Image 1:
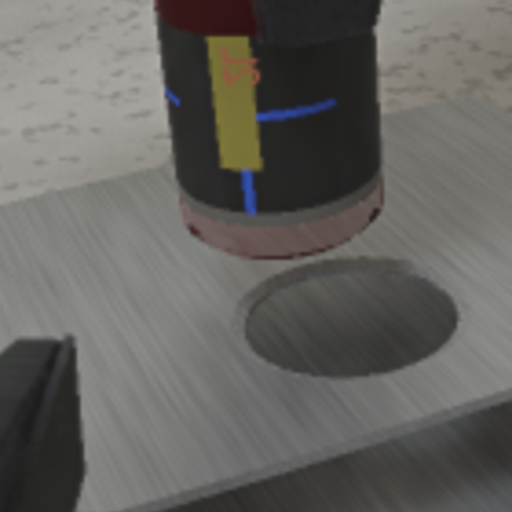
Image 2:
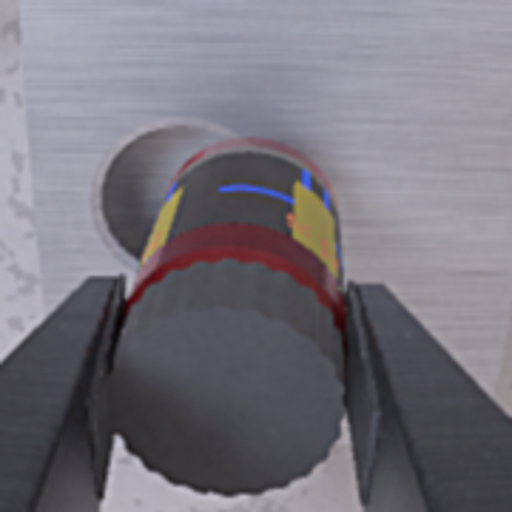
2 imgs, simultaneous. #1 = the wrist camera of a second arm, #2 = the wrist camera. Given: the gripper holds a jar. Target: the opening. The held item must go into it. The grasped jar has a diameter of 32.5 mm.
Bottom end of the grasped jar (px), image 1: x=283, y=212
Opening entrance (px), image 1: x=350, y=313
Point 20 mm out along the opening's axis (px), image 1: x=342, y=199
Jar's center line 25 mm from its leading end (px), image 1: x=270, y=70
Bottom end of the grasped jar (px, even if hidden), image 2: x=251, y=215
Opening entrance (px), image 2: x=182, y=206
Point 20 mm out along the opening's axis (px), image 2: x=175, y=254
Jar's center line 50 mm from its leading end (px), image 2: x=229, y=371
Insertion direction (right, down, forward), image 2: [-0.05, -0.43, 0.90]
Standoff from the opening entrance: 13 mm
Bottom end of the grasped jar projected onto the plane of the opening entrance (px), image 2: x=251, y=186
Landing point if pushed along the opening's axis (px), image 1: x=290, y=284
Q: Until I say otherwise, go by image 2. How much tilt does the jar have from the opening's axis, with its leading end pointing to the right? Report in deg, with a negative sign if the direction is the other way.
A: 4
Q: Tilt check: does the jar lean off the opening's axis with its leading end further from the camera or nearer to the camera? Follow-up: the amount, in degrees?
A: Further, 1 degree
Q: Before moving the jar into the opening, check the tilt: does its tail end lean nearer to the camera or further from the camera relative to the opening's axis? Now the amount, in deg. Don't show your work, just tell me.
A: Nearer, 1 degree
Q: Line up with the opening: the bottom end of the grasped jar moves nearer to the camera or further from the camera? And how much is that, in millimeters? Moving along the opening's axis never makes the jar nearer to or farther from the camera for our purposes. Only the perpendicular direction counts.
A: Further, 6 mm
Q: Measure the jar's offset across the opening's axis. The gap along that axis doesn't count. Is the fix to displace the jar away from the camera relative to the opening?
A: Yes
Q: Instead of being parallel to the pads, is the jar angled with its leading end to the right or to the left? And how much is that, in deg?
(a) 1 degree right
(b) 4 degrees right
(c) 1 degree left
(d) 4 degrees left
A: b
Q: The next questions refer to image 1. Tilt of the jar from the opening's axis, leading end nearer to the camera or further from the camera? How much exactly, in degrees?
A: Further, 4 degrees
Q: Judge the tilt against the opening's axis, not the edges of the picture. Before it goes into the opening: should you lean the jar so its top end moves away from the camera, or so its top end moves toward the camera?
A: away
